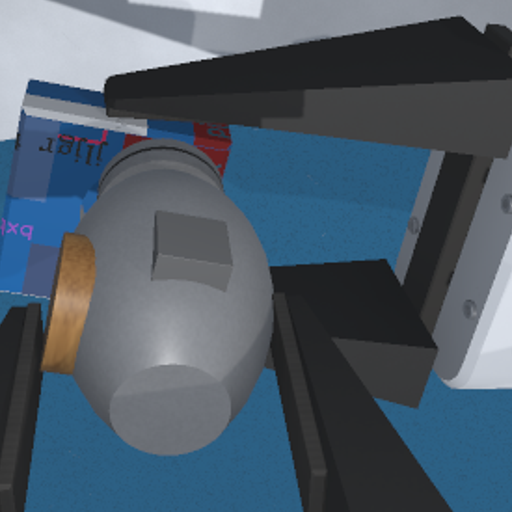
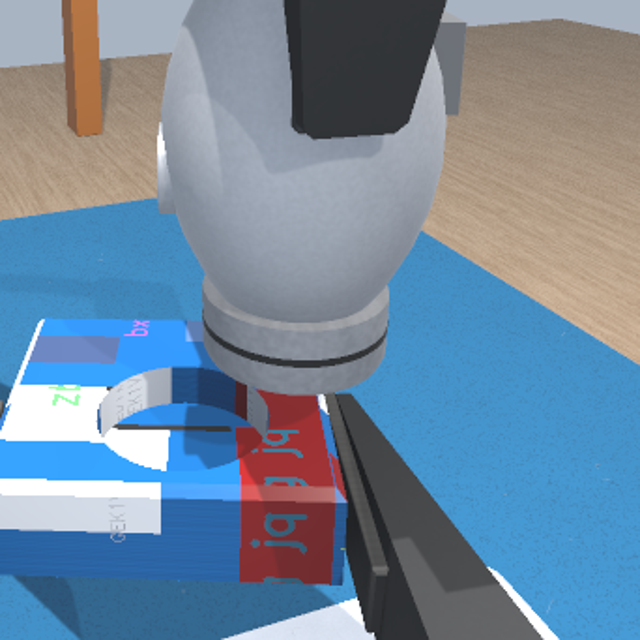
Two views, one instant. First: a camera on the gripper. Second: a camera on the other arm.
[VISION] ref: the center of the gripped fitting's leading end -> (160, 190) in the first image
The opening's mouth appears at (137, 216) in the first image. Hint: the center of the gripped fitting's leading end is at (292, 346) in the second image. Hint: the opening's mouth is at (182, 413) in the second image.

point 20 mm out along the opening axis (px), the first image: (137, 268)
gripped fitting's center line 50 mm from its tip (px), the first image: (167, 352)
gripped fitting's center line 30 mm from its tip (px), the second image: (298, 162)
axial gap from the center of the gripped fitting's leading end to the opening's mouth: 13.7 mm
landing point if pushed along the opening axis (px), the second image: (290, 422)
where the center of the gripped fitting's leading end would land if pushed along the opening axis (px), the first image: (159, 158)

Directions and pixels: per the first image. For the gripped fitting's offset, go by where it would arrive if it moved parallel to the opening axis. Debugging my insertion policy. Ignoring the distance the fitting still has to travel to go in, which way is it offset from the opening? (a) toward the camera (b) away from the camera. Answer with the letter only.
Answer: a

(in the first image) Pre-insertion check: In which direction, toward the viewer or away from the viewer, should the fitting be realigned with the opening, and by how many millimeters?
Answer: Away from the viewer, 16.5 mm

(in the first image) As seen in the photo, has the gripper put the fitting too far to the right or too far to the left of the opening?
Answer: It has put it too far to the right.

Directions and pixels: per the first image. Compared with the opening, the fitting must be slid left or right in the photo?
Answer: Left
